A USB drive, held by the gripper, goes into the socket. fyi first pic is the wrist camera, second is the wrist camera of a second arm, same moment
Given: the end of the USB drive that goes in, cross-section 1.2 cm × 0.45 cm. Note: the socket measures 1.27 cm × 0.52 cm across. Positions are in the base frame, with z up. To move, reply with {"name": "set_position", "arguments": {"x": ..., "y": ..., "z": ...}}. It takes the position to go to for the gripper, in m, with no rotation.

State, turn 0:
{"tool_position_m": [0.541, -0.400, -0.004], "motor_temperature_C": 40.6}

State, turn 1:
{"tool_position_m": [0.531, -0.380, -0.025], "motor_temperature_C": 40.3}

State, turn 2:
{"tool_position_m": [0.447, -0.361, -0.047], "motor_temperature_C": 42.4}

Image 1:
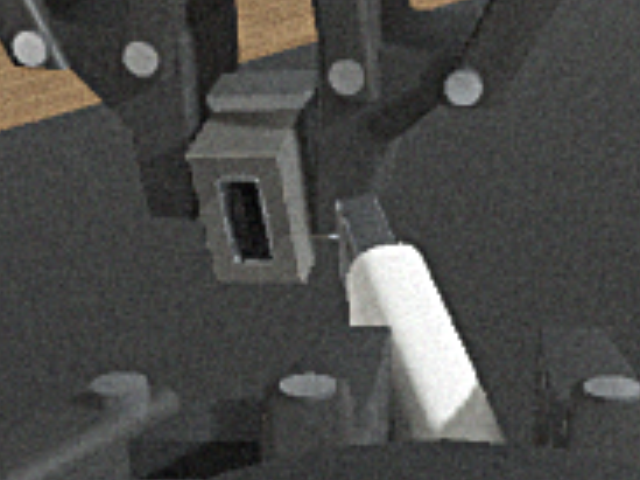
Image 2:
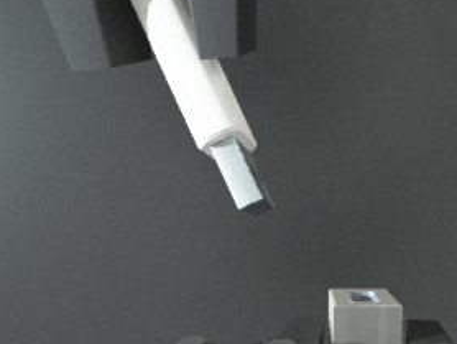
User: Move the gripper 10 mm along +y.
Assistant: {"name": "set_position", "arguments": {"x": 0.447, "y": -0.351, "z": -0.047}}
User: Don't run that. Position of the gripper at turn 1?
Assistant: [0.531, -0.380, -0.025]
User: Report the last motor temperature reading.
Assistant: 42.4 C
